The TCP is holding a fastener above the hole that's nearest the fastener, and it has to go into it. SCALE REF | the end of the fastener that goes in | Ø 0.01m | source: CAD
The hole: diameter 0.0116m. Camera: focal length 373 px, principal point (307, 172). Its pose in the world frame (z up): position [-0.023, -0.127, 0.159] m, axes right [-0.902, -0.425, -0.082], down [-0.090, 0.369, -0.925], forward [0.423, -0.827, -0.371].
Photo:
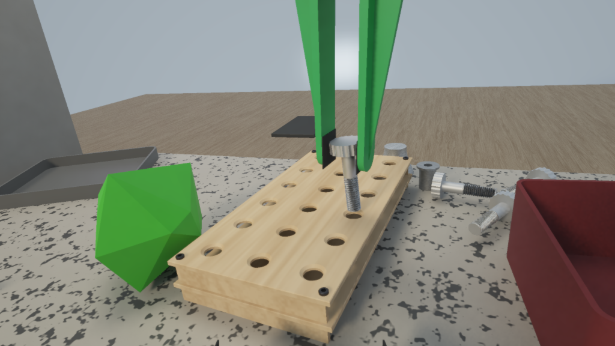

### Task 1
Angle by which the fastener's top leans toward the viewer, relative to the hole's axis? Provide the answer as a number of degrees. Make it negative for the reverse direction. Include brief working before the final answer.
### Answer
If it were straight, the fastener would be seen about 62° from end-on
It's seen about 63° from end-on
Its top leans 63 - 62 = 1° away from the viewer, so its tip points toward the viewer
Answer: -1
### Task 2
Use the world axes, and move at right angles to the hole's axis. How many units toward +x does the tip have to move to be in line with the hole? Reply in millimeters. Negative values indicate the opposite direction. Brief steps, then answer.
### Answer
Move to the right ≈ -0.5 mm, along [-0.94, -0.34, 0.00]
Move away from the viewer ≈ -1.6 mm, along [0.34, -0.94, 0.00]
x: -0.5 × -0.94 + -1.6 × 0.34 = -0.1 mm
Answer: -0.1
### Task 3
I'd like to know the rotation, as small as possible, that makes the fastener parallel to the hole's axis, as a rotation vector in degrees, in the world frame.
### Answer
[0, -4, 0]
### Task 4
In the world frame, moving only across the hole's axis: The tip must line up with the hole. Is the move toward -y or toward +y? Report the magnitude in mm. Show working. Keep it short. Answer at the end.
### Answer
Move to the right ≈ -0.5 mm, along [-0.94, -0.34, 0.00]
Move away from the viewer ≈ -1.6 mm, along [0.34, -0.94, 0.00]
y: -0.5 × -0.34 + -1.6 × -0.94 = 1.7 mm
Answer: +y, 1.7 mm
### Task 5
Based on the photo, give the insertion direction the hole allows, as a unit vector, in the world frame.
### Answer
[0.00, 0.00, -1.00]
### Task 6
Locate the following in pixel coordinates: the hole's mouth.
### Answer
(353, 213)
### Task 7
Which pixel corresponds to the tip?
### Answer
(354, 209)
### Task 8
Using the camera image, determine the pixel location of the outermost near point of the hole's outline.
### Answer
(353, 217)
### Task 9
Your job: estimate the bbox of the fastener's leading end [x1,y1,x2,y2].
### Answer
[347, 206, 360, 212]
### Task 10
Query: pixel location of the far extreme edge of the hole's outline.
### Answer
(353, 210)
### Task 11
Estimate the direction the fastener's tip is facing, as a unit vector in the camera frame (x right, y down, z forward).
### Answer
[0.14, 0.93, 0.35]
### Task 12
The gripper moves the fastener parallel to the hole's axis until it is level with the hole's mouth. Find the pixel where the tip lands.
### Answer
(354, 212)
